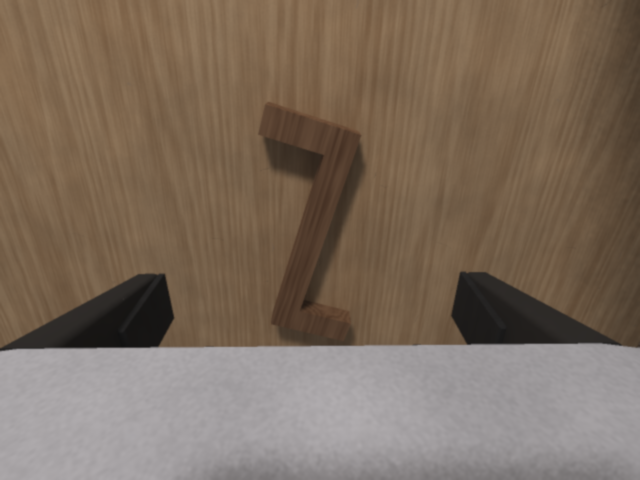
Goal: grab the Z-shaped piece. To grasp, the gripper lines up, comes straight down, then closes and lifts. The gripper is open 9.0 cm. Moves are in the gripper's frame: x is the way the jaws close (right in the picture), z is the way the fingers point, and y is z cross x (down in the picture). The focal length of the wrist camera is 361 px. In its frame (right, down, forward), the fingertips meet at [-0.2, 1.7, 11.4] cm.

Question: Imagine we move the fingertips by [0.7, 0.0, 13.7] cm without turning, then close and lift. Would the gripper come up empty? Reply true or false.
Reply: false

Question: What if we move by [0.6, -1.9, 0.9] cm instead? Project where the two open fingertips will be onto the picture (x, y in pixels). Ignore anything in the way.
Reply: [189, 230] and [474, 229]

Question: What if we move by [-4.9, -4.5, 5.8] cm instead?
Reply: [79, 119] and [303, 119]

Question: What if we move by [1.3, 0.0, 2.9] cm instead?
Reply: [230, 253] and [461, 251]
